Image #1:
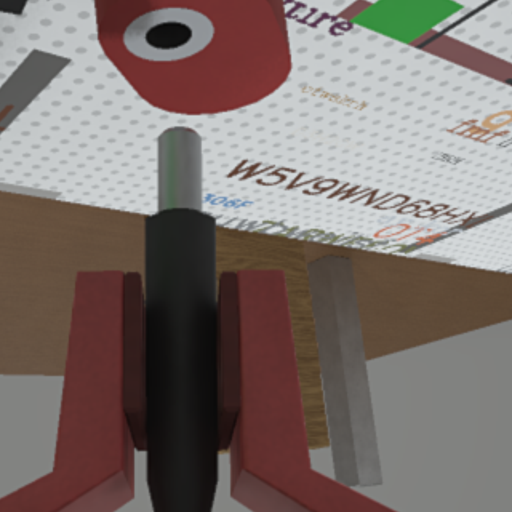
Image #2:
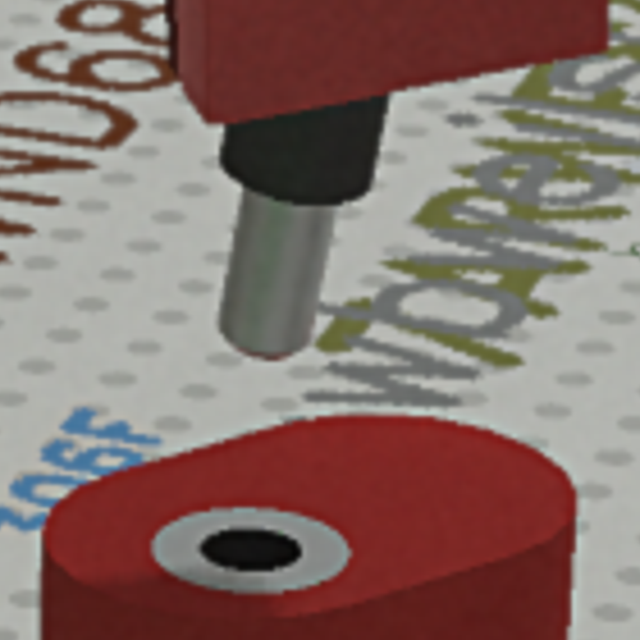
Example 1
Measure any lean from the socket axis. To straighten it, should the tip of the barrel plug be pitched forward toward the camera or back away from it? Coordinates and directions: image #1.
The tip should be pitched back away from the camera.
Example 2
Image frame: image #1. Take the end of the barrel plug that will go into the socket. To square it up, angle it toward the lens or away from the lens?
Away from the lens
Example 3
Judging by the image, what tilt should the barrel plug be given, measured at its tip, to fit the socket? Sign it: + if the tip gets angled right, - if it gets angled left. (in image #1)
-6°
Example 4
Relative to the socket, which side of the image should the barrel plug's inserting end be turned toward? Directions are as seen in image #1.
Left
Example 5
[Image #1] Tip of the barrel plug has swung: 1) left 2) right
2
